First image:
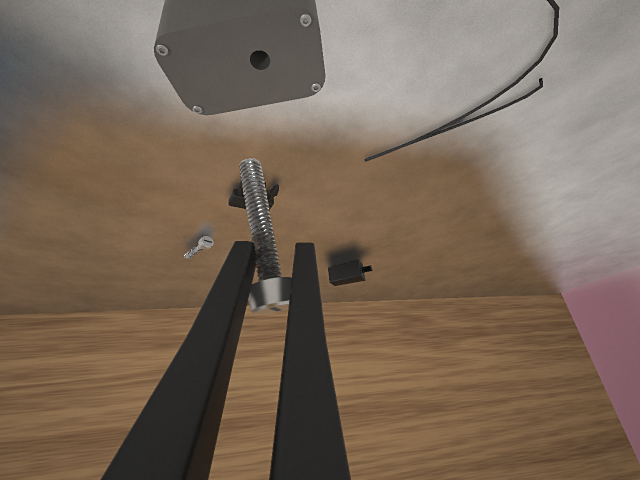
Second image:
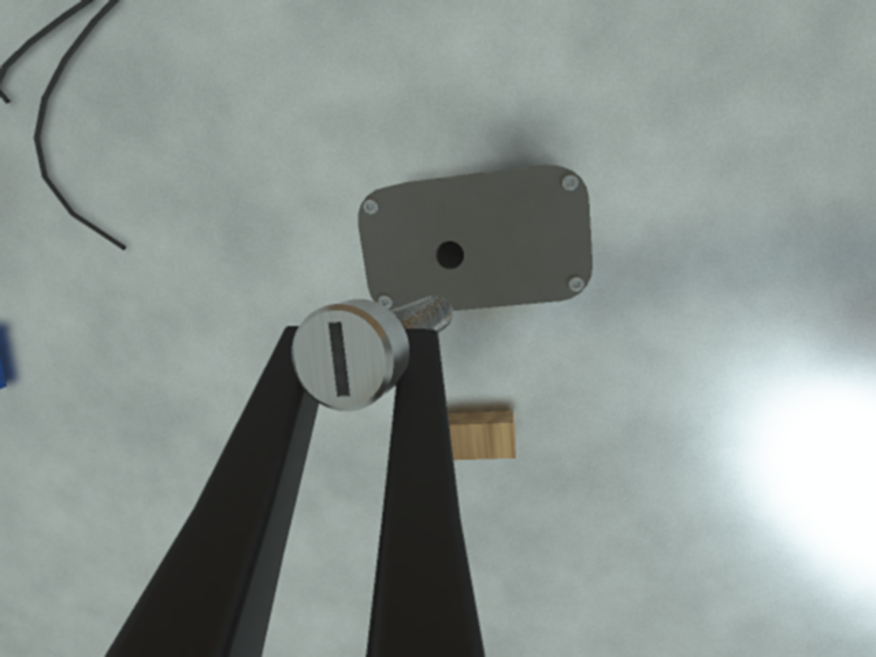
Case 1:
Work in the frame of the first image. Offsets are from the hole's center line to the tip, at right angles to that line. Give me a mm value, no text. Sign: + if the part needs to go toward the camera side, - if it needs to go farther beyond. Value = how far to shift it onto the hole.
-1.9

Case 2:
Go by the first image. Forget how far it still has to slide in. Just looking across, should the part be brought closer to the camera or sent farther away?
farther away

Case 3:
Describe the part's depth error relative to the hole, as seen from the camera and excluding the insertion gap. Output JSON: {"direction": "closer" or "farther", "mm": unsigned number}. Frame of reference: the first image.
{"direction": "closer", "mm": 1.9}

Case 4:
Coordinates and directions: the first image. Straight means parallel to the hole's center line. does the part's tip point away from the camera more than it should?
no

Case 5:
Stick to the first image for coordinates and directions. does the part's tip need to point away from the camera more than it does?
yes

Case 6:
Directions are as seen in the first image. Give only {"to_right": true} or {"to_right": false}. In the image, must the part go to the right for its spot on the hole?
{"to_right": true}

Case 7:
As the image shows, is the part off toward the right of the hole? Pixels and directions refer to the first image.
No

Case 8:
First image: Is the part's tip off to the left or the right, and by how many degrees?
The left, 8.5°

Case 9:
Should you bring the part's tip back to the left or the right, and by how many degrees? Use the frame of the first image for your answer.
The right, 8.5°
